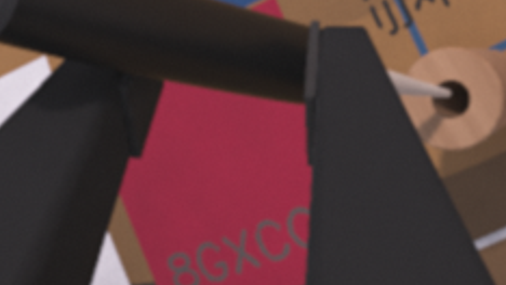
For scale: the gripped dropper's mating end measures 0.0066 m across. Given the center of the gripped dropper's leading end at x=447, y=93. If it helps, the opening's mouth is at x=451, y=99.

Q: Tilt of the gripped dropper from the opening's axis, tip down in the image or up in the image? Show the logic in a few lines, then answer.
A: Tip at x=447, y=93
50 mm back along its center line: x=255, y=54
If it were straight, that would be at x=370, y=110
The difference has a component of 53.3 px up in the image
At about 7.69 px/mm, that's 53.3 / 7.69 = 6.9 mm
Its rear end leans asin(6.9 / 50) = 8° that way, so its tip points down in the image
So: down
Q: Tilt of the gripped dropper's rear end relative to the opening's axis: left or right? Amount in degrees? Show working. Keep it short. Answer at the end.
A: Tip at x=447, y=93
50 mm back along its center line: x=255, y=54
If it were straight, that would be at x=370, y=110
The difference has a component of 124.5 px left
At about 7.37 px/mm, that's 124.5 / 7.37 = 16.9 mm
Its rear end leans asin(16.9 / 50) = 20° that way, so its tip points right
So: 20 degrees left
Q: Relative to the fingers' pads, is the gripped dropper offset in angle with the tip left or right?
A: right
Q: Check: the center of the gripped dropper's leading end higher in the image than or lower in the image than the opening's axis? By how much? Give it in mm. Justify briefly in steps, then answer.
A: Tip at x=447, y=93, opening at x=451, y=99
Gap along the axis ≈ 3.1 mm
Pushed straight in, it lands at x=450, y=92
Its miss has a component of 6.4 px up in the image
Scale that way ≈ 5.35 px/mm
Offset = 6.4 / 5.35 = 1.2 mm
So: 1.2 mm higher
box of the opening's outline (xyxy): [431, 79, 470, 118]
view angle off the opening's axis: 11 degrees
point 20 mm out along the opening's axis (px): x=427, y=105
